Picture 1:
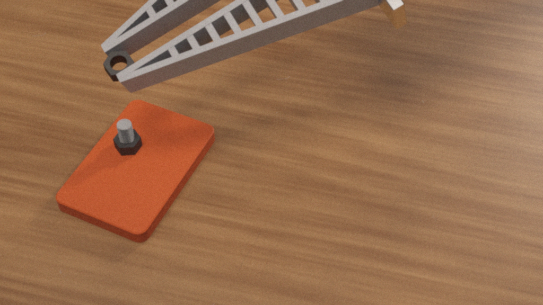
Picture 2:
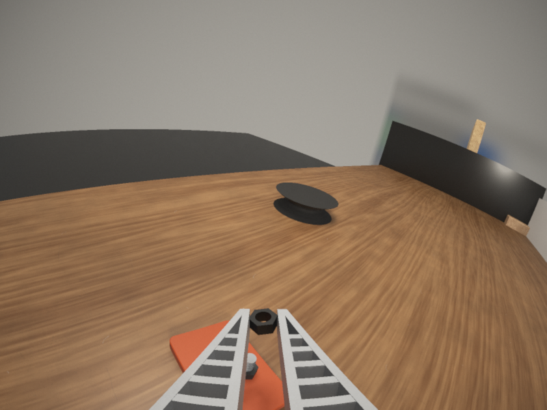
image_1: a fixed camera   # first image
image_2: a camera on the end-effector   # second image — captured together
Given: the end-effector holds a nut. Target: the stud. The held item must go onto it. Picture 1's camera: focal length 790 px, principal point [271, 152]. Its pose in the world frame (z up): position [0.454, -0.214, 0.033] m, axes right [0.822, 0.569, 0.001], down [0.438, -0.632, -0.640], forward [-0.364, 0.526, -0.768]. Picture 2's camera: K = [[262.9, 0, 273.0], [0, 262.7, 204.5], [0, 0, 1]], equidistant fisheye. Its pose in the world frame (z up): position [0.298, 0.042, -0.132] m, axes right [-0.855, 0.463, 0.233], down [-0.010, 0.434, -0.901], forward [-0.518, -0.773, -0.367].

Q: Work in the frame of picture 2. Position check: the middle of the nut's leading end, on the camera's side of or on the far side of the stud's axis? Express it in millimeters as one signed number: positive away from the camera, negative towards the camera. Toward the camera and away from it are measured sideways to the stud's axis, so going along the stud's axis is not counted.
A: -4
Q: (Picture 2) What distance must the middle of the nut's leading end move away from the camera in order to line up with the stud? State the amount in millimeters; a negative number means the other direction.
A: 4
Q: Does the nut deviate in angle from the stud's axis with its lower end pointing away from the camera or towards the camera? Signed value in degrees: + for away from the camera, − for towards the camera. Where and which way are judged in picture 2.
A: -3
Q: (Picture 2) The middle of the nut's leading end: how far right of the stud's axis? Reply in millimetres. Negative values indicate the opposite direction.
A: 1
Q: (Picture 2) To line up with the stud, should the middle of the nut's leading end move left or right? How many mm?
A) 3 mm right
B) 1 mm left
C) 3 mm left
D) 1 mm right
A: B
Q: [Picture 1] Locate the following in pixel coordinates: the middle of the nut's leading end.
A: [120, 69]
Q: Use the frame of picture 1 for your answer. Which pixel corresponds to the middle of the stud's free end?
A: [123, 124]
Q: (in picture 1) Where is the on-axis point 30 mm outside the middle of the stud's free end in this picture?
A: [115, 83]
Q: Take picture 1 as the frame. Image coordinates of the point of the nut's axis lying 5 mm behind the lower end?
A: [119, 64]
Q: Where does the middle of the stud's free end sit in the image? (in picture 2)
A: [250, 357]
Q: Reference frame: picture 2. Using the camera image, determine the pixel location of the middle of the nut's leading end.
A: [263, 326]
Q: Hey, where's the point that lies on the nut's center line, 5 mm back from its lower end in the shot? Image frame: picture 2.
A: [263, 319]
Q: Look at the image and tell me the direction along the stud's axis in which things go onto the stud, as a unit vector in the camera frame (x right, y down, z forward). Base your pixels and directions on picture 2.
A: [-0.23, 0.90, 0.37]
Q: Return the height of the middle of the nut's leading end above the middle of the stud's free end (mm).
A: 37
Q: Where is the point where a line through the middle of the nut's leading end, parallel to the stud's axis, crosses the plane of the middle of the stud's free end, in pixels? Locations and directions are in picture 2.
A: [250, 363]
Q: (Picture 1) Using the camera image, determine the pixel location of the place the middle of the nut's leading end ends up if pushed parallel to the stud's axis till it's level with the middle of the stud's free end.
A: [131, 120]
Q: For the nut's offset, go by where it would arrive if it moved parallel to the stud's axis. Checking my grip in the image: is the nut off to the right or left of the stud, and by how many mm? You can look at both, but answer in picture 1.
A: Right, 4 mm
